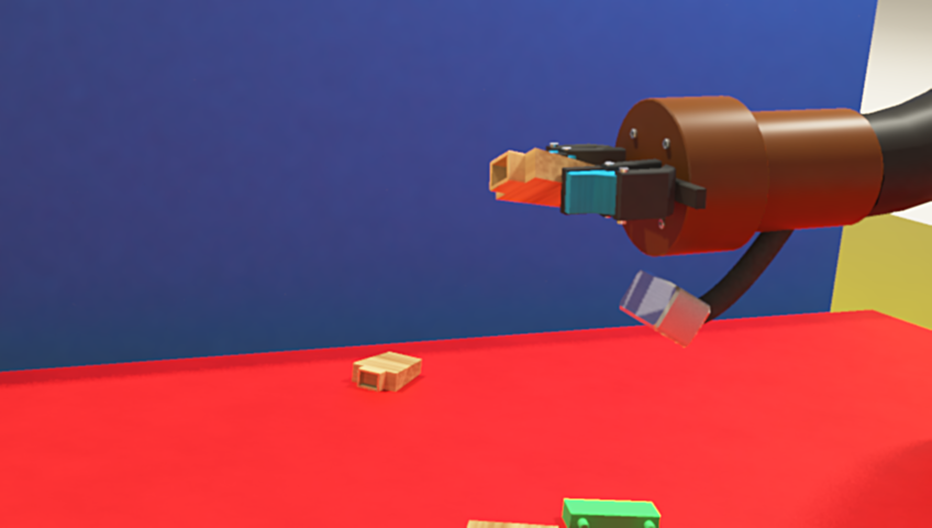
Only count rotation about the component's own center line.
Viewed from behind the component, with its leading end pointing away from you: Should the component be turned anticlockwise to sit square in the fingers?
Yes
